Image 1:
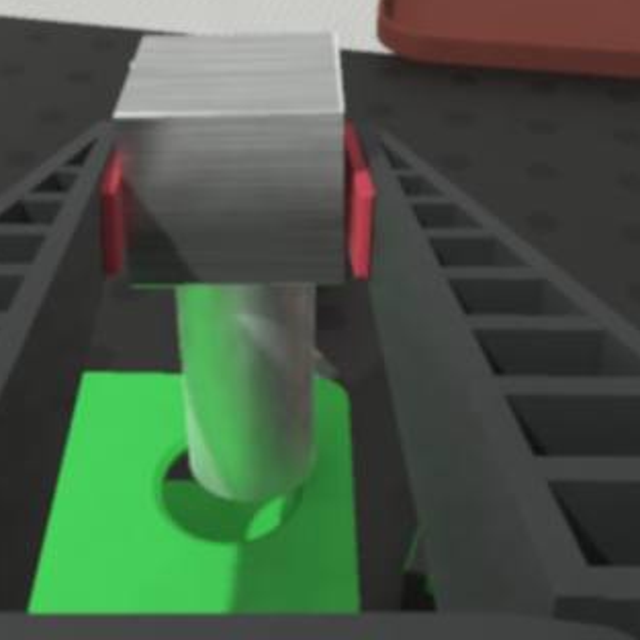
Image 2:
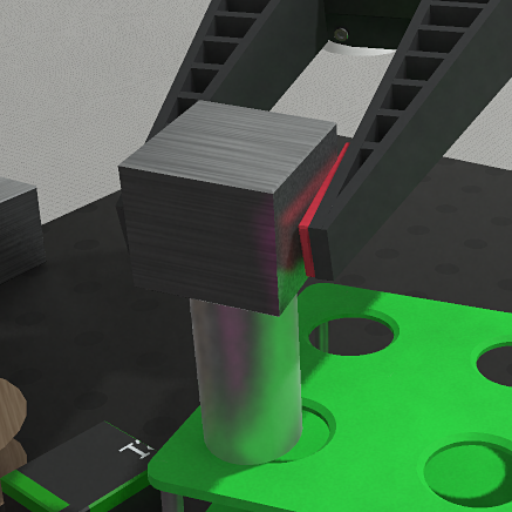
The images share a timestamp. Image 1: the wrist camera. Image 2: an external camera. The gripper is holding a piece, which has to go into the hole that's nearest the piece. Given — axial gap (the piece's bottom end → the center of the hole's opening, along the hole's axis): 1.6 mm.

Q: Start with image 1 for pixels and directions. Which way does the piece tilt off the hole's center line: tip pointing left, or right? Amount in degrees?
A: right, 1.7 deg

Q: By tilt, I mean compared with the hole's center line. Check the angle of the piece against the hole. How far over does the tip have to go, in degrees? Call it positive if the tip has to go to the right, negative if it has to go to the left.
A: -1.7°

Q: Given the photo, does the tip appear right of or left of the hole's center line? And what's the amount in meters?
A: right, 0.0048 m

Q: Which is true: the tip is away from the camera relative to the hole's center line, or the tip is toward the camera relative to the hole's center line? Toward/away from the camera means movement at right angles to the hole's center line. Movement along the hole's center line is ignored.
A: away

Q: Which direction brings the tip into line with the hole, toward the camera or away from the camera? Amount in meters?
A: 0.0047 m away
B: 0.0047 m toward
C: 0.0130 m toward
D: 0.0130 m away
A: B

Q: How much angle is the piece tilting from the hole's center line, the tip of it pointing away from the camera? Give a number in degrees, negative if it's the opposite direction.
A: -6.9

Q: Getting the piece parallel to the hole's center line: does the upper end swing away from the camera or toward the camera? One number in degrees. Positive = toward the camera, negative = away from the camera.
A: 6.9

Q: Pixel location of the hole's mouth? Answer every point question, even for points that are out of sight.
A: (228, 481)

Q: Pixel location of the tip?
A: (253, 455)

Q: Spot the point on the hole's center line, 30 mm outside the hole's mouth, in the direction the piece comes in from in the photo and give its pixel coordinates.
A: (224, 366)

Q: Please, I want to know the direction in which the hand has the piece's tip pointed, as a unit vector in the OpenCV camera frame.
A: [0.04, 0.89, 0.45]

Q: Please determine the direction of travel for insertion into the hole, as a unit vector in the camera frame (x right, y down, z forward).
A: [0.00, 0.83, 0.55]

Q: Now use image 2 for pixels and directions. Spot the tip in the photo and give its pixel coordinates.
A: (253, 429)

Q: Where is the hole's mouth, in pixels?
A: (278, 427)

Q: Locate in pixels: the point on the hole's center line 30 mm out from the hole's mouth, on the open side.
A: (275, 323)

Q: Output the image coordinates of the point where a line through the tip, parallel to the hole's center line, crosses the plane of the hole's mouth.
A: (253, 435)

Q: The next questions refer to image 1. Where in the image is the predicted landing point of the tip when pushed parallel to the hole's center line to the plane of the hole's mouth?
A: (253, 461)
